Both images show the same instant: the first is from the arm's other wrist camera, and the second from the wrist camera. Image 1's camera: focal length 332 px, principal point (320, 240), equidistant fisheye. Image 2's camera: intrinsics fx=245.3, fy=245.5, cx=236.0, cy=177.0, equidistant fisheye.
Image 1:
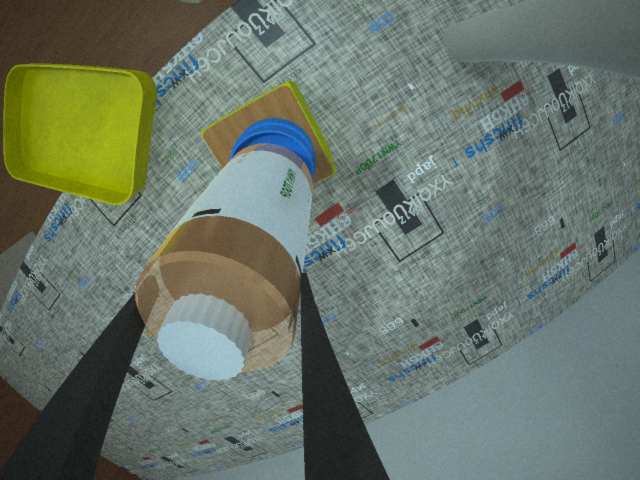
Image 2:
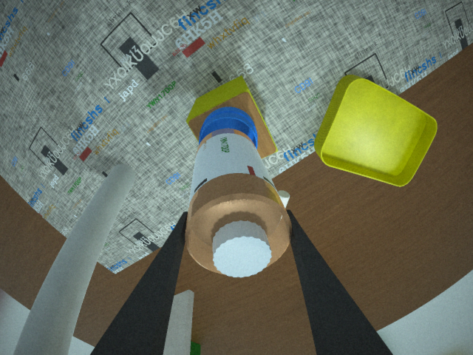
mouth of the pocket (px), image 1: (270, 173)
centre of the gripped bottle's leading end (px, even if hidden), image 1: (267, 186)
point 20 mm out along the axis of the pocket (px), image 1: (267, 183)
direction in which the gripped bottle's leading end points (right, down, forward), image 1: [0.03, -0.52, 0.85]
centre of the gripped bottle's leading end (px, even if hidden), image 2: (226, 157)
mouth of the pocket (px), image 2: (227, 145)
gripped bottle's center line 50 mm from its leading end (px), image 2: (230, 181)
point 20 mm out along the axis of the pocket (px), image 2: (227, 152)
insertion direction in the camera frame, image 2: [-0.01, -0.47, 0.88]
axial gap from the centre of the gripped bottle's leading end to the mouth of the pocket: 28.5 mm
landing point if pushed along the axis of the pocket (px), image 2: (227, 146)
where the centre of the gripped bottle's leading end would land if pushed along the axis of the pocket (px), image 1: (271, 171)
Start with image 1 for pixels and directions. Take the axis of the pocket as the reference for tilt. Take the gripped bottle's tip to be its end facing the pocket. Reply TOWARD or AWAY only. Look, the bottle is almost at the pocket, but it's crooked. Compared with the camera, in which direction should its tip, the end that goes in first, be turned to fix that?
AWAY
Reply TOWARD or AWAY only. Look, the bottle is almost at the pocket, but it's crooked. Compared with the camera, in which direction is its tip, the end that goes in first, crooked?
TOWARD
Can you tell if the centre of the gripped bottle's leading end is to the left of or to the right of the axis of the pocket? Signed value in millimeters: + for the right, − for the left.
+0.5
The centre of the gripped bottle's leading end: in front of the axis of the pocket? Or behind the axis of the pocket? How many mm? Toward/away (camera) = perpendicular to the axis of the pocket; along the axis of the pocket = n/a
in front, 1.1 mm
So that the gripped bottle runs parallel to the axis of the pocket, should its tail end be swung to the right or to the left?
right
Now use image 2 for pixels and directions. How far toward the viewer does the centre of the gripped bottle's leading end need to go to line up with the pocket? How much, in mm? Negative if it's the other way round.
+0.9
